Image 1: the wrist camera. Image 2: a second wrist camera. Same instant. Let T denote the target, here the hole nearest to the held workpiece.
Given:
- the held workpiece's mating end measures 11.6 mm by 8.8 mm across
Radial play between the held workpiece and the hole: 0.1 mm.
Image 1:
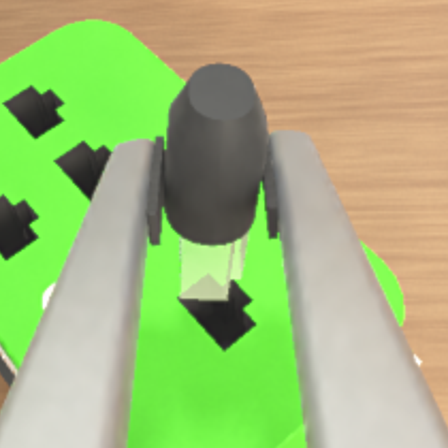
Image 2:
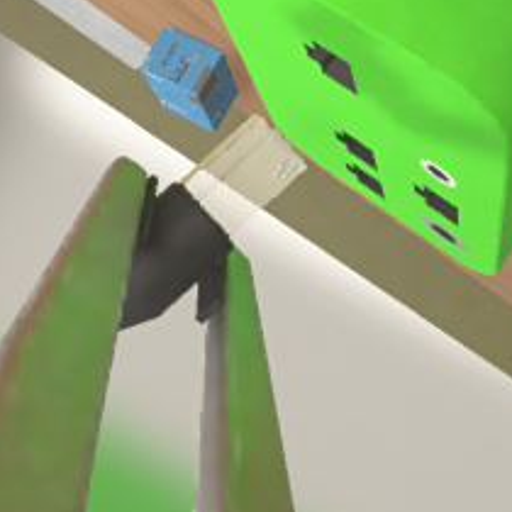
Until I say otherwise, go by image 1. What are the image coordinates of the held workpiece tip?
(202, 265)
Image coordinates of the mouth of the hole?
(216, 310)
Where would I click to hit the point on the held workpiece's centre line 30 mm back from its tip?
(217, 125)
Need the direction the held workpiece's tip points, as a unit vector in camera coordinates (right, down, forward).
[-0.06, 0.69, 0.72]
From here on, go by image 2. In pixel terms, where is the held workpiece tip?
(283, 142)
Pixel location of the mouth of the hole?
(335, 68)
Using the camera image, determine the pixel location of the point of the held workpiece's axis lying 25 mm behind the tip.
(154, 259)
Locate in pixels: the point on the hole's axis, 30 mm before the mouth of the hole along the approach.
(206, 229)
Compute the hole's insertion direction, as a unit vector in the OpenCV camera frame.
[0.63, -0.76, 0.15]
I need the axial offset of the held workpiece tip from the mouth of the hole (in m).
0.013 m
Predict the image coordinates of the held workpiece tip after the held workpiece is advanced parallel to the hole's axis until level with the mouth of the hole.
(338, 74)
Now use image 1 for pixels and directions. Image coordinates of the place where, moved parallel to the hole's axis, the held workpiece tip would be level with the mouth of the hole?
(208, 304)
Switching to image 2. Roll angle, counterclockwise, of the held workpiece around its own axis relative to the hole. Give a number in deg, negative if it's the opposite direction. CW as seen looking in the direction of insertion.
-38
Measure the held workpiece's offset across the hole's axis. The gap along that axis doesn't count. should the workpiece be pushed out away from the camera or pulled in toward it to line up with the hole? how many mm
pulled in toward the camera, 1 mm
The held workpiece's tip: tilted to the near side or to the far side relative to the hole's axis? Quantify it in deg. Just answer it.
Near side, 3°
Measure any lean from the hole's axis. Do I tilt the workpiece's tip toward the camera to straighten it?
No.
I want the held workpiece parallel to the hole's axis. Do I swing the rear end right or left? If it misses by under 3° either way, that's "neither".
Right
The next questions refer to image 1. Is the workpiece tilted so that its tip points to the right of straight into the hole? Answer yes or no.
no
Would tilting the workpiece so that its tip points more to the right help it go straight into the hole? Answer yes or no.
yes
